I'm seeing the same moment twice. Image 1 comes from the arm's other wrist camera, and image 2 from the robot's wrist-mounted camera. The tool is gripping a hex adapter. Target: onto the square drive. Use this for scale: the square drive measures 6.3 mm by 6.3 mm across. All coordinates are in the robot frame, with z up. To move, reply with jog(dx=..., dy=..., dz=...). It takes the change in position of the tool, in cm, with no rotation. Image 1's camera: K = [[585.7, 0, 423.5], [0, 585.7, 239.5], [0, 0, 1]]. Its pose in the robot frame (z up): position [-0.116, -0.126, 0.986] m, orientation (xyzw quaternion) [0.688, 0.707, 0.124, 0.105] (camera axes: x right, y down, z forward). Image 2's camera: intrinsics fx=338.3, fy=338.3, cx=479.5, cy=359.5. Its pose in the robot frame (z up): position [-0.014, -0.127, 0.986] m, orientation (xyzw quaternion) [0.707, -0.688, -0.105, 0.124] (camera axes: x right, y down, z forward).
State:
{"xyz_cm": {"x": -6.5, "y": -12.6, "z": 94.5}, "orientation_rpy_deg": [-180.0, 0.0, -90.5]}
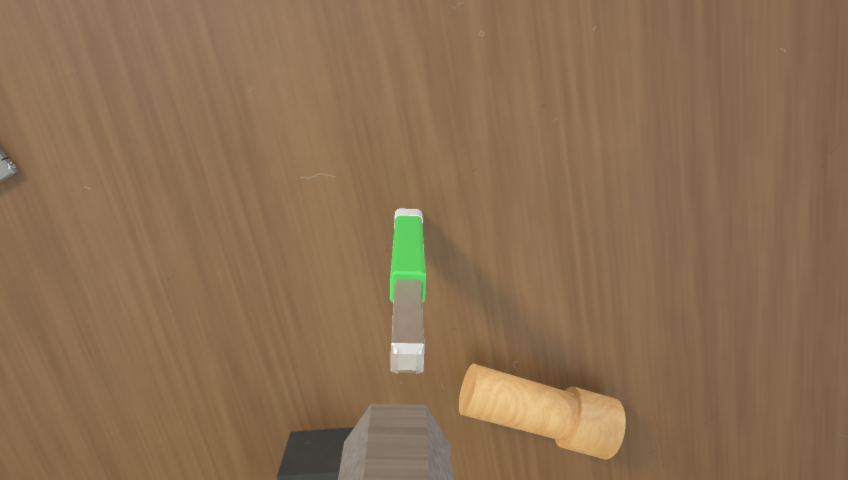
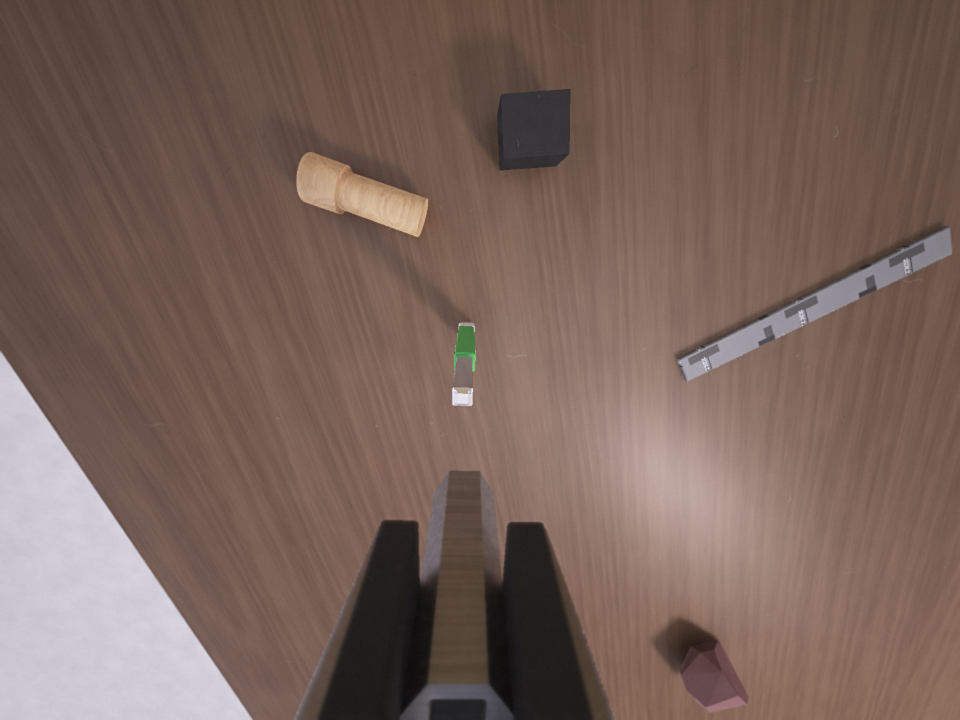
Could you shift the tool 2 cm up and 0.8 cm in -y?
jog(dx=0.0, dy=-0.8, dz=2.0)

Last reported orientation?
[-180.0, 0.0, -90.5]
